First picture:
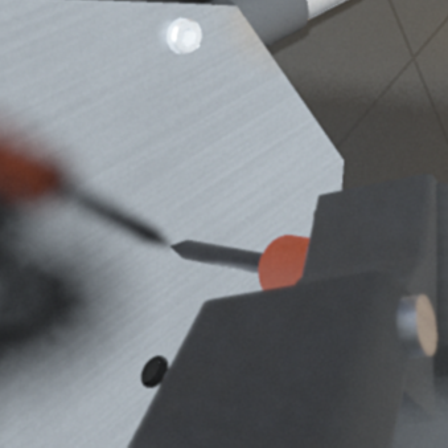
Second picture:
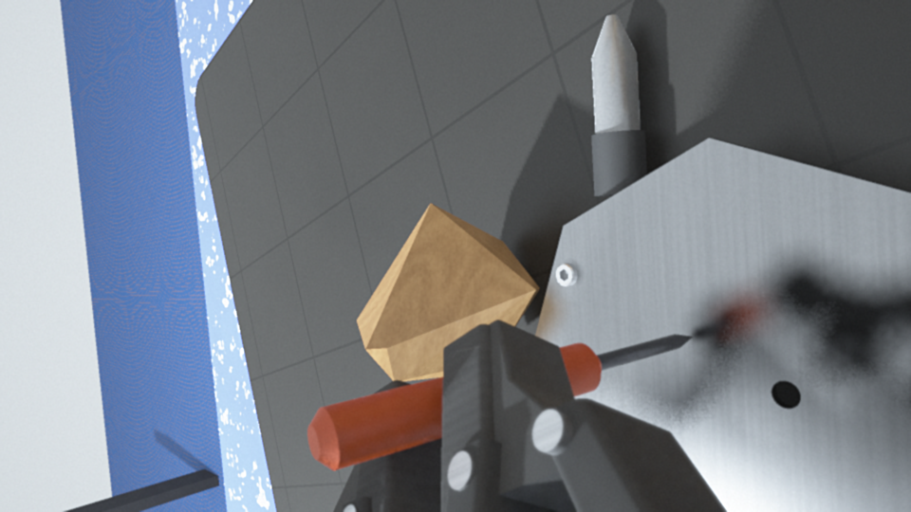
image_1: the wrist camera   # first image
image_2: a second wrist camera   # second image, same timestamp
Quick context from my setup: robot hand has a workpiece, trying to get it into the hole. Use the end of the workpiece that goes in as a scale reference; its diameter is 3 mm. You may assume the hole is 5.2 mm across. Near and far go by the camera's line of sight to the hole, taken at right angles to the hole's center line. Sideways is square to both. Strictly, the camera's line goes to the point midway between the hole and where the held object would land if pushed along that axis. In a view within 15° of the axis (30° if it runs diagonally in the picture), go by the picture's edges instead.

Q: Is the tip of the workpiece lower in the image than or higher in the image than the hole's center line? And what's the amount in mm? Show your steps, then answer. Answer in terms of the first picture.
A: Tip at (171, 246), hole at (154, 371)
Gap along the axis ≈ 0.2 mm
Pushed straight in, it lands at (170, 246)
Its miss has a component of 120.8 px toward the top of the picture
Scale that way ≈ 6.88 px/mm
Offset = 120.8 / 6.88 = 17.6 mm
=> Higher, 17.6 mm

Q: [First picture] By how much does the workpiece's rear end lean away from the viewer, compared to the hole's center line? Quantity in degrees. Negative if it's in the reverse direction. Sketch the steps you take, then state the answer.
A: If it were straight, the workpiece would be seen about 41° from end-on
It's seen about 32° from end-on
Its rear end leans 41 - 32 = 9° toward the viewer, so its tip points away from the viewer
=> -9

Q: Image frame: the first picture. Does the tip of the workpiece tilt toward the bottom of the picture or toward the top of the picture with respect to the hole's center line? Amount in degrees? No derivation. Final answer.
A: Down, 5°
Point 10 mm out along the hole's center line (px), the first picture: (196, 393)
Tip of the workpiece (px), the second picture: (691, 337)
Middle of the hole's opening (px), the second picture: (785, 394)
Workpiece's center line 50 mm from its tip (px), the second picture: (482, 395)
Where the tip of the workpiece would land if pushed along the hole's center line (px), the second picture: (691, 337)

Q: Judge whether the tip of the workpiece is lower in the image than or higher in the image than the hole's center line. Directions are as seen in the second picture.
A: Higher

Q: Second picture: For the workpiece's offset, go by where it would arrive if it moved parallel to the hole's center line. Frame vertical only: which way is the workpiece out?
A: Toward the top

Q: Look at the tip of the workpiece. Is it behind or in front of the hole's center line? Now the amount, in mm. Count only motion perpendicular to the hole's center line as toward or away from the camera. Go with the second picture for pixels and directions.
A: Behind, 11.3 mm

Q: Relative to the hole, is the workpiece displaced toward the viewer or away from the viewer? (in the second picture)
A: Away from the viewer
